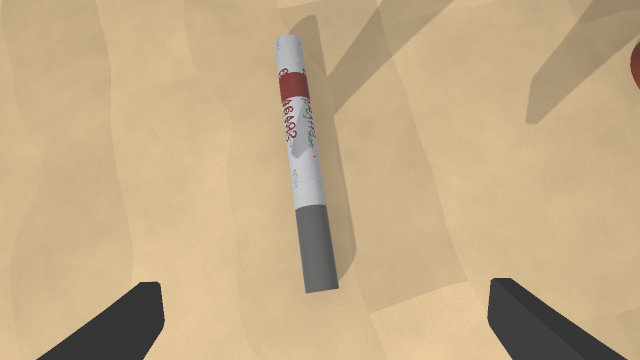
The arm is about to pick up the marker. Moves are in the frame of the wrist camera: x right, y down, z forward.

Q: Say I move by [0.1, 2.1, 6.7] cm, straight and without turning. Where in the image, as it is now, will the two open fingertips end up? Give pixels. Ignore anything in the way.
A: [222, 298] and [428, 296]

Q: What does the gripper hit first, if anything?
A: The table

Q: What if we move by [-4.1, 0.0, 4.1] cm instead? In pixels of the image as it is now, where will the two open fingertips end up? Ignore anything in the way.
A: [109, 270] and [349, 267]

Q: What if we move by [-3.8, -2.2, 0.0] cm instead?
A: [42, 233] and [367, 229]

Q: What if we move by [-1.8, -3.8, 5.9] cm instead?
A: [177, 182] and [393, 179]
